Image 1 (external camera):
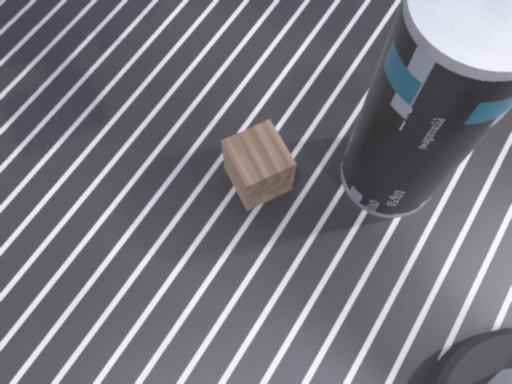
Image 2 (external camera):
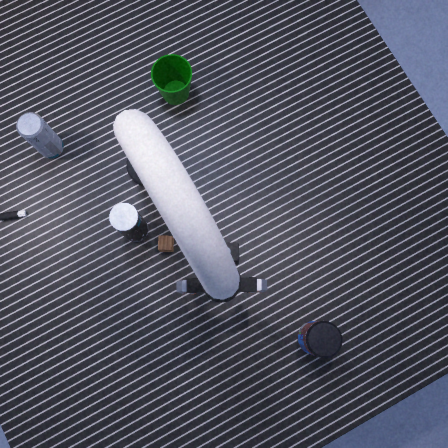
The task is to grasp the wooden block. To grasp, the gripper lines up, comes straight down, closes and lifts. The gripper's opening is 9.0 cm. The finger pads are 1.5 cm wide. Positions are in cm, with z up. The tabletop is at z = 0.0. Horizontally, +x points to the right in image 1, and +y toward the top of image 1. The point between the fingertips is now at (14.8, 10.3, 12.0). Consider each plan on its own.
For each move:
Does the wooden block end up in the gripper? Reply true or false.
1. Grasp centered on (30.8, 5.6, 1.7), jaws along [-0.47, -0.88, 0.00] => false
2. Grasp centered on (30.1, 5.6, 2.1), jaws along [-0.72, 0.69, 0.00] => true
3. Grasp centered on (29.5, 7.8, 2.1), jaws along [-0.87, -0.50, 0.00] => true
